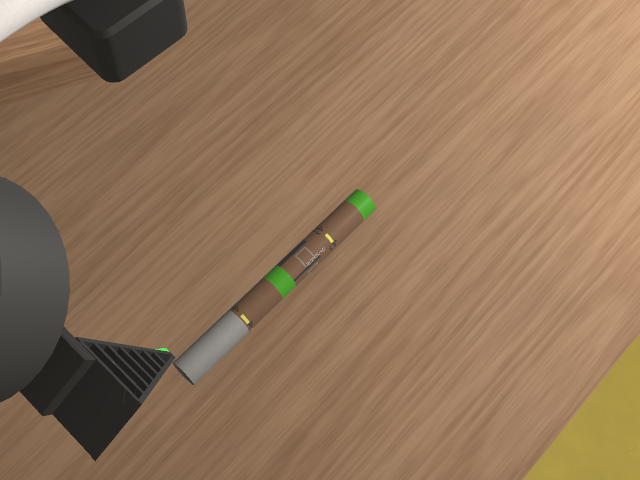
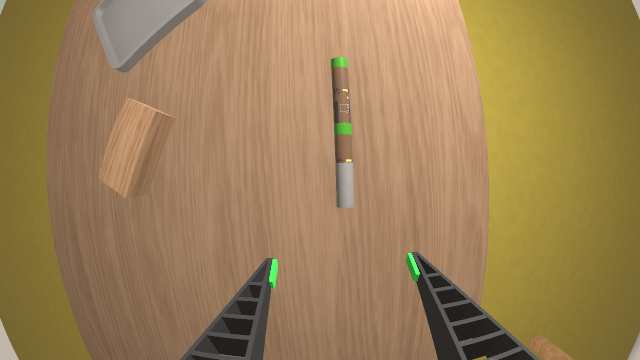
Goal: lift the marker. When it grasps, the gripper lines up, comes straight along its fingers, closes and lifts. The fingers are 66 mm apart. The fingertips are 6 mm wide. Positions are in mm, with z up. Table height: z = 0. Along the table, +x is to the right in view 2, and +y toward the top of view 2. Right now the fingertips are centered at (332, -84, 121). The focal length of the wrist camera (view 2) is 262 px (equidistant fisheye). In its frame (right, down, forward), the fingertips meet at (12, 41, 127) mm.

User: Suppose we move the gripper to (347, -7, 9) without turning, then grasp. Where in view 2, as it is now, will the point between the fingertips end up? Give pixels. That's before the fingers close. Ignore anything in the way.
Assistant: (349, 136)

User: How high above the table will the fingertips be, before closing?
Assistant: 9 mm

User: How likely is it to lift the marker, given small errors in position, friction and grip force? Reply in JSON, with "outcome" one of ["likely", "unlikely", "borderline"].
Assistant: {"outcome": "likely"}
